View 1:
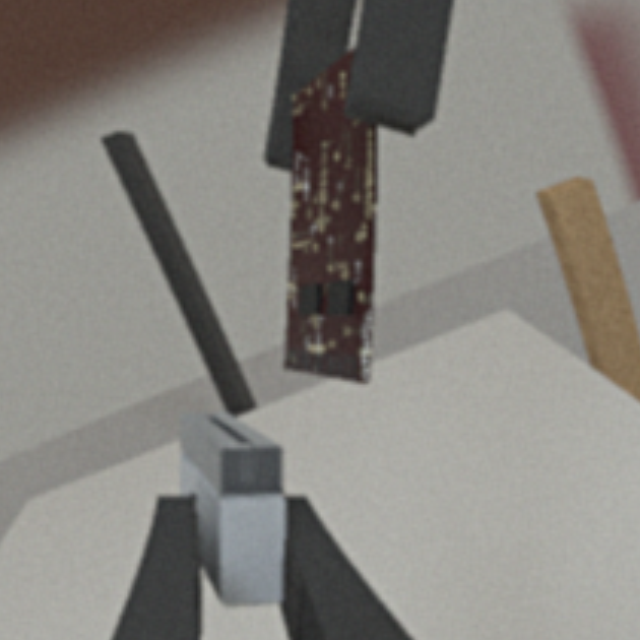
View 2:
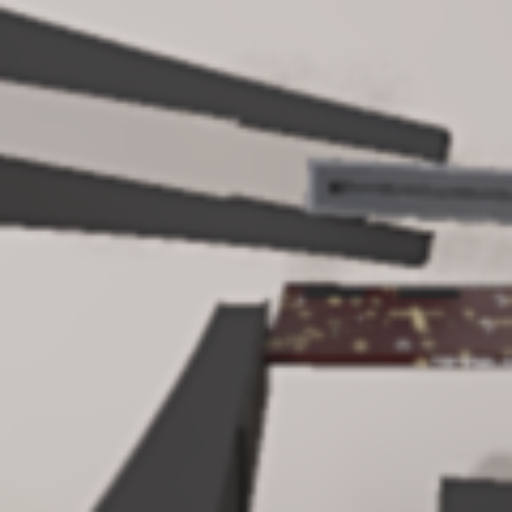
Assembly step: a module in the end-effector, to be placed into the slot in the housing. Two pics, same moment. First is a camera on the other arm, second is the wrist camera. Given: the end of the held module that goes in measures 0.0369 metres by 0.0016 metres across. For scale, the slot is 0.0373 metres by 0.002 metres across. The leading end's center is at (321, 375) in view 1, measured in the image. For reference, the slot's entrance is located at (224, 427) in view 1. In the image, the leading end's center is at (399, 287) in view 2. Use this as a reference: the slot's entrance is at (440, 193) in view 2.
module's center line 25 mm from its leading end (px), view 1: (327, 226)
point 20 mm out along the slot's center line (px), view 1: (223, 310)
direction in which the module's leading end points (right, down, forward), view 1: [-0.04, 0.99, 0.12]
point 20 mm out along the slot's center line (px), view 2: (452, 196)
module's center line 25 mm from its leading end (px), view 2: (409, 316)
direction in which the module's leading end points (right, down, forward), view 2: [0.00, -0.10, 1.00]
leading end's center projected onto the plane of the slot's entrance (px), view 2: (396, 282)
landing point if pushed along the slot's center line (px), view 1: (320, 429)
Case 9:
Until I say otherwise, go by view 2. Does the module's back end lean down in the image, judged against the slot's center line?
yes
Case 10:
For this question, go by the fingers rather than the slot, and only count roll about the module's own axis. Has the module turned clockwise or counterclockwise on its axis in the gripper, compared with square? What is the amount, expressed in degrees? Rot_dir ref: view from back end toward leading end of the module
0°
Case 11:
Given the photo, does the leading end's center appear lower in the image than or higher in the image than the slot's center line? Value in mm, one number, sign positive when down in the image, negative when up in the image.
+14.9
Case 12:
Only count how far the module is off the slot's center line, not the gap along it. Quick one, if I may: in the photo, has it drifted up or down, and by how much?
Down, 14.9 mm
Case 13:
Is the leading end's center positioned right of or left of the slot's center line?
left
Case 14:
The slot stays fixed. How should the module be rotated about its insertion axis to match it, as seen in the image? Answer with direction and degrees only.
clockwise 3 degrees
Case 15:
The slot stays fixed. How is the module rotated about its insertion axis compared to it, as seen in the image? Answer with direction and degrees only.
counterclockwise 3 degrees
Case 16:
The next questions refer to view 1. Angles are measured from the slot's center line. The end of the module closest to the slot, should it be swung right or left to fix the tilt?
It should be swung right.
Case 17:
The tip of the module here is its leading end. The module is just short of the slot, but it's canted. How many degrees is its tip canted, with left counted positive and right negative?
+3°
